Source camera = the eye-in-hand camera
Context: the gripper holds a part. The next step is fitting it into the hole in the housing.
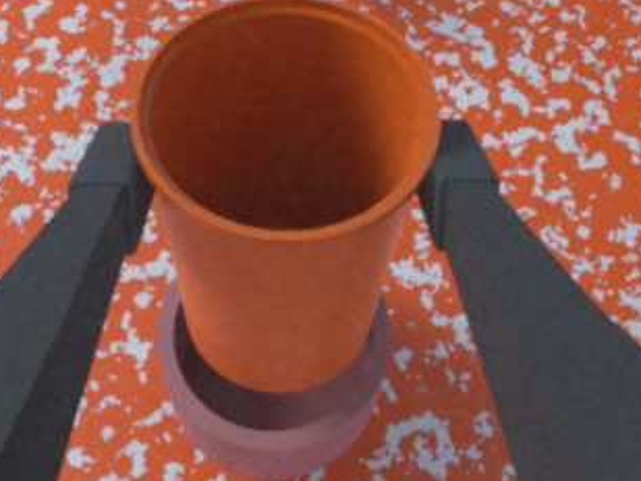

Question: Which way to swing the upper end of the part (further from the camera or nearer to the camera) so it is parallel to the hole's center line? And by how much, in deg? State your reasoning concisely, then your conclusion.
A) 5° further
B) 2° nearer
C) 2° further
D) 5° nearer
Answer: If it were straight, the part would be seen about 21° from end-on
It's seen about 26° from end-on
Its upper end leans 26 - 21 = 5° further from the camera, so its lower end points nearer to the camera
So: D
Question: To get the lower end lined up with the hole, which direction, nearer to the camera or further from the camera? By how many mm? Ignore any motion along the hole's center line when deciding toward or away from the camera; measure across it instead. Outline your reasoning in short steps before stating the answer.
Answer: Lower end at (279, 303), hole at (274, 330)
Gap along the axis ≈ 7.7 mm
Pushed straight in, it lands at (279, 317)
Its miss has a component of 13.1 px further from the camera
Scale that way ≈ 4.75 px/mm
Offset = 13.1 / 4.75 = 2.8 mm
So: 2.8 mm nearer
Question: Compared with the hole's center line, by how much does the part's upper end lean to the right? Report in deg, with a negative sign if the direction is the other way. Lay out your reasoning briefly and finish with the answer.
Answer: Lower end at (279, 303)
50 mm back along its center line: (285, 159)
If it were straight, that would be at (279, 187)
The difference has a component of 5.9 px to the right
At about 6.5 px/mm, that's 5.9 / 6.5 = 0.9 mm
Its upper end leans asin(0.9 / 50) = 1° that way, so its lower end points to the left
So: 1
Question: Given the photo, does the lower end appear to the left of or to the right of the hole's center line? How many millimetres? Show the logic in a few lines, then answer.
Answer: Lower end at (279, 303), hole at (274, 330)
Gap along the axis ≈ 7.7 mm
Pushed straight in, it lands at (279, 317)
Its miss has a component of 5.9 px to the right
Scale that way ≈ 4.98 px/mm
Offset = 5.9 / 4.98 = 1.2 mm
So: 1.2 mm right
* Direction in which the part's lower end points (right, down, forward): [-0.06, 0.58, 0.81]
